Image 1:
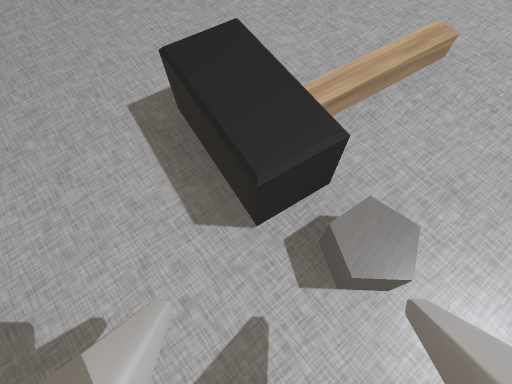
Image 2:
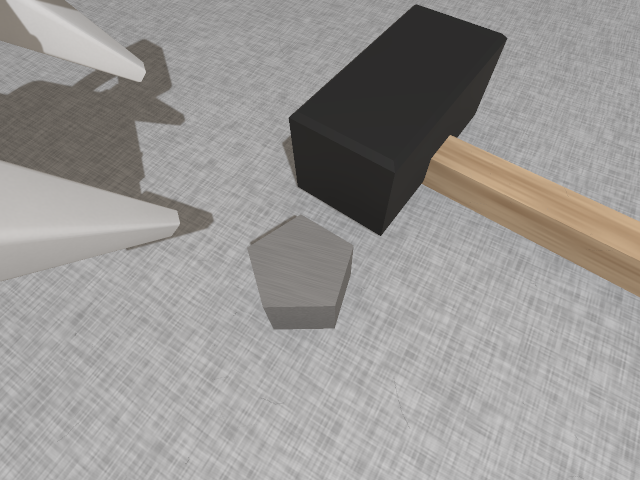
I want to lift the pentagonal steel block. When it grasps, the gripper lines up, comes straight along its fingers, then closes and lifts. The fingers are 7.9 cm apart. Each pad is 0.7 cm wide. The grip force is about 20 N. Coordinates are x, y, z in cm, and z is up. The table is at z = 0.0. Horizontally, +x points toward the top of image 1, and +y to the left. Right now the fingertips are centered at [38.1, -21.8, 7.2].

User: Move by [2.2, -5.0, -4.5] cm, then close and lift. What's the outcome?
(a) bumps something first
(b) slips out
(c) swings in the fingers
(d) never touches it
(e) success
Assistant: e

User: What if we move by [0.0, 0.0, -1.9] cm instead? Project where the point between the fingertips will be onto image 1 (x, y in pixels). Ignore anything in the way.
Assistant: [283, 313]

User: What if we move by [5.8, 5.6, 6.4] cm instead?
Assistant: [62, 14]

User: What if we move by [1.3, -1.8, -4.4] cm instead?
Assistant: [316, 290]

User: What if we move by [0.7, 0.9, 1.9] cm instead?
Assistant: [262, 275]
